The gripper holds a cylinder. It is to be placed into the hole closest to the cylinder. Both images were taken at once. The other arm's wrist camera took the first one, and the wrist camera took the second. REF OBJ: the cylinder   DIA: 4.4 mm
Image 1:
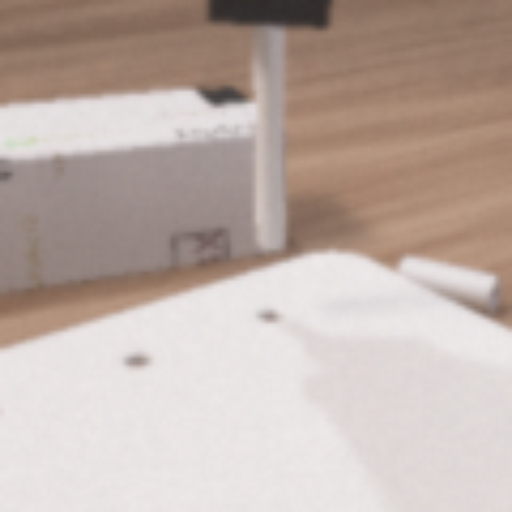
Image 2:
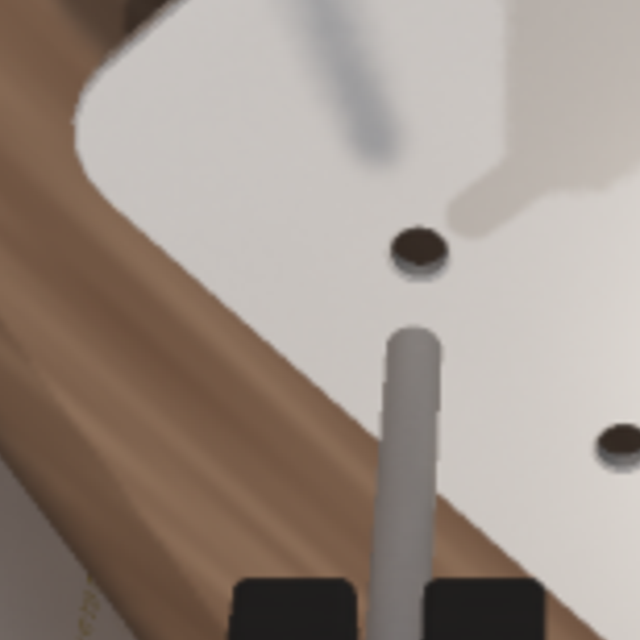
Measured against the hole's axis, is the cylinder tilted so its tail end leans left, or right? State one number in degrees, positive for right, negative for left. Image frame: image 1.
0
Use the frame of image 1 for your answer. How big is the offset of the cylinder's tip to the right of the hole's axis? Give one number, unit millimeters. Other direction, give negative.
0
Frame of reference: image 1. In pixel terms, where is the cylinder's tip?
[270, 243]
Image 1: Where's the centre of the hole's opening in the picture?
[271, 314]
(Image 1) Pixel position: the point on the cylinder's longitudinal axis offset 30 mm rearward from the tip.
[268, 66]
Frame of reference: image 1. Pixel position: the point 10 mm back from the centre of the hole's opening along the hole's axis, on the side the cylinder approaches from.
[270, 260]
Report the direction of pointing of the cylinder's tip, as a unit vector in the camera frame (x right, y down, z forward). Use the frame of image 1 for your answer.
[-0.08, 0.87, 0.49]
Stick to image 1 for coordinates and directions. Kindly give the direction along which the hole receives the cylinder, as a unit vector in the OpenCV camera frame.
[-0.08, 0.87, 0.49]
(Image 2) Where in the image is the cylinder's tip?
[414, 345]
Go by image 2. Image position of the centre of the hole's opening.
[419, 254]
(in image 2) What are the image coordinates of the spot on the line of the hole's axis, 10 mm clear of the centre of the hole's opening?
[415, 323]
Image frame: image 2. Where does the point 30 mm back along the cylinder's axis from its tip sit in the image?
[399, 594]
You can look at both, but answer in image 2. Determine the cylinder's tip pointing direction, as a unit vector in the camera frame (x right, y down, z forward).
[0.00, -0.66, 0.75]
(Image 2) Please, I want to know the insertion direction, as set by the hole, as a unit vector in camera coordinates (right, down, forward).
[0.00, -0.66, 0.75]
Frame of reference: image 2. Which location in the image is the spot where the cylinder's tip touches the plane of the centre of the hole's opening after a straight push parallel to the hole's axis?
[419, 253]
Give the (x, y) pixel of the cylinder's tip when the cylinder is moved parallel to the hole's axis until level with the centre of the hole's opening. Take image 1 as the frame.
[271, 314]
